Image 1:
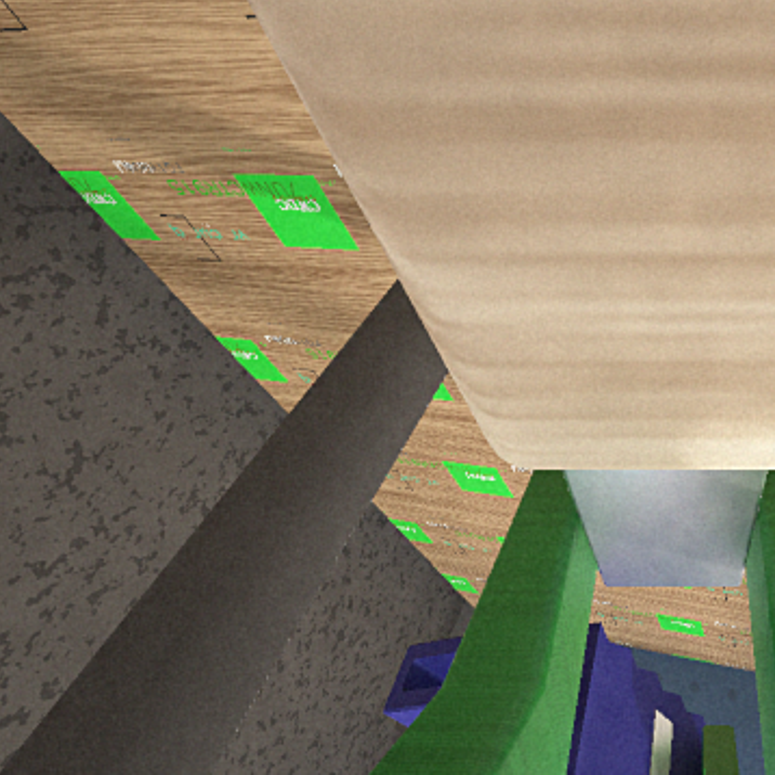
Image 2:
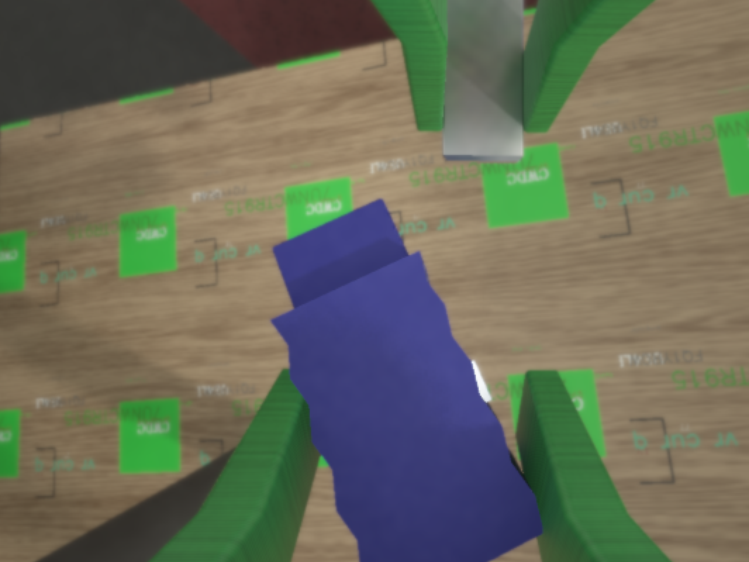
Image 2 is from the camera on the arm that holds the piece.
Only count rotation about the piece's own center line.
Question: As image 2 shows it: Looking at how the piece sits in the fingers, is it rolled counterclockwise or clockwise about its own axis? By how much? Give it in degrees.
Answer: counterclockwise, 3°
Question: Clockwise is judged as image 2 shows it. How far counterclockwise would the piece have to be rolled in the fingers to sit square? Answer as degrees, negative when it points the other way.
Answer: -3
